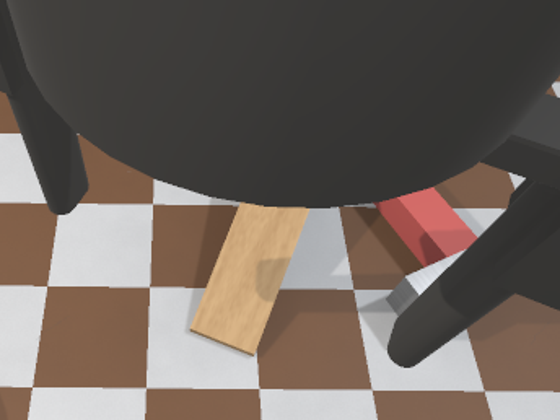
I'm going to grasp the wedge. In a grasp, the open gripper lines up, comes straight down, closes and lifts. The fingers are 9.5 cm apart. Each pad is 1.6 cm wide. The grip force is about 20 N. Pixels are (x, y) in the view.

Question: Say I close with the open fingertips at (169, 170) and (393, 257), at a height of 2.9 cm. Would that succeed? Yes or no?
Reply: No
